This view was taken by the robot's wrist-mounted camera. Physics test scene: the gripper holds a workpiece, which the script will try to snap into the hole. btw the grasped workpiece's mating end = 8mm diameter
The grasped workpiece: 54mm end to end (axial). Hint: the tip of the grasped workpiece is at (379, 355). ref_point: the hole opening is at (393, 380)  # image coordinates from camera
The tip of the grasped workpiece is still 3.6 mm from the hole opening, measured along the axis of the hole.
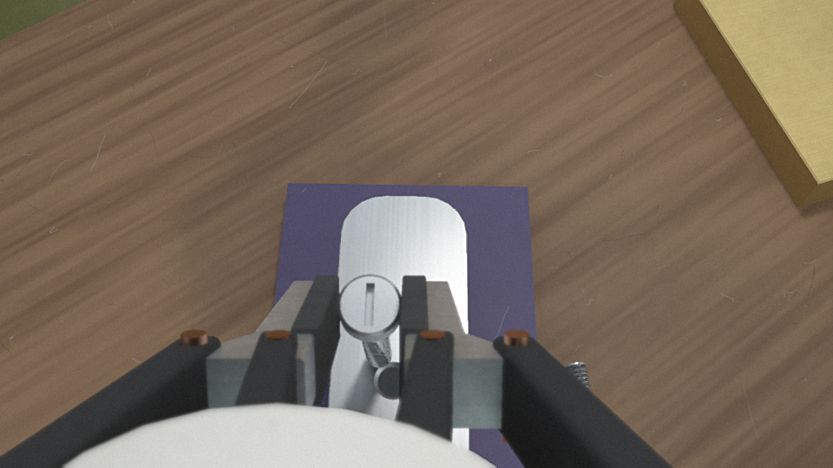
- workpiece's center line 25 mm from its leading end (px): (375, 334)
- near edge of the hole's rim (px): (395, 396)
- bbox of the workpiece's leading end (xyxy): [366, 342, 392, 367]
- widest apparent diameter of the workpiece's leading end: 26 px
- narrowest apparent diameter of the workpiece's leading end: 25 px
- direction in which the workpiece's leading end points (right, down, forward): [0.00, 0.37, 0.93]
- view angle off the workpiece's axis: 13 deg
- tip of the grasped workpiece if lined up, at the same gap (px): (393, 376)
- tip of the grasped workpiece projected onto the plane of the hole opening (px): (379, 359)
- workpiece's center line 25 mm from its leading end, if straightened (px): (375, 323)
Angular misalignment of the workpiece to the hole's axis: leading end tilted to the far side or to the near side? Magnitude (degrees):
far side, 7 deg
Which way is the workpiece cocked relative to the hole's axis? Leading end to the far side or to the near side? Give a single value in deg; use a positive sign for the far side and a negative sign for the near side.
7
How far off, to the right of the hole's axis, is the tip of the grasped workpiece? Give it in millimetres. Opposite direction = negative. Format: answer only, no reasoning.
-3.4
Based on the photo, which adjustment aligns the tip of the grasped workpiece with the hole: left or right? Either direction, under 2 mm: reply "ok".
right
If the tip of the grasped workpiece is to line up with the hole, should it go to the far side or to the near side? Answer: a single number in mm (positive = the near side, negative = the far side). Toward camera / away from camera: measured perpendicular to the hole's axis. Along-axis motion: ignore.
7.1
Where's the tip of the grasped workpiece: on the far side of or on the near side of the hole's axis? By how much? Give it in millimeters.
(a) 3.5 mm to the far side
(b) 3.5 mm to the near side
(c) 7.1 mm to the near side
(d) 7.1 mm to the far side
d
